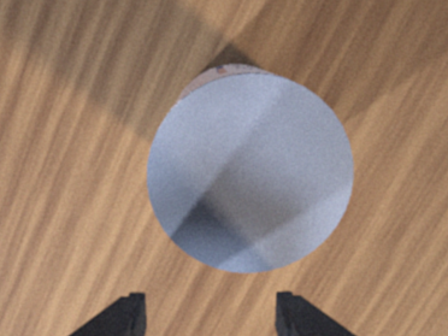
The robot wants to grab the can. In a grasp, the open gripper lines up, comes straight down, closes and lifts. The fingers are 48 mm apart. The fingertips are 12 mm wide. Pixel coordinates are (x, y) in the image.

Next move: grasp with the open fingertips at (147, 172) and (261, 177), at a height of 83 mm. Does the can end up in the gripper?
No.
